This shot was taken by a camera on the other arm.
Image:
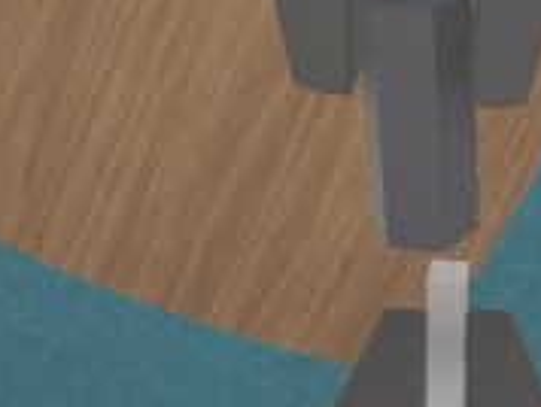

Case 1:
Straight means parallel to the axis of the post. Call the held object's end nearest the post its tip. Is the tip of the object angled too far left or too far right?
Too far right
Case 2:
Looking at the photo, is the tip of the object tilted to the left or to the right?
To the right.
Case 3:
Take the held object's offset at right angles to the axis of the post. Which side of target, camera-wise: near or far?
Near.
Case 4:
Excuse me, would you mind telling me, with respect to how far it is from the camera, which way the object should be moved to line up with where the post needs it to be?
Farther from the camera
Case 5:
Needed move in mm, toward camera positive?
-9.1 mm
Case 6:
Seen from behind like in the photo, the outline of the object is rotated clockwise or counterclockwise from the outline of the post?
counterclockwise
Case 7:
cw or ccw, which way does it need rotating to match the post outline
cw
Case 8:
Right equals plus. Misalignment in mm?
-3.6 mm
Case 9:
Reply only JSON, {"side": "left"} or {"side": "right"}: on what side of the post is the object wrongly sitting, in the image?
{"side": "left"}
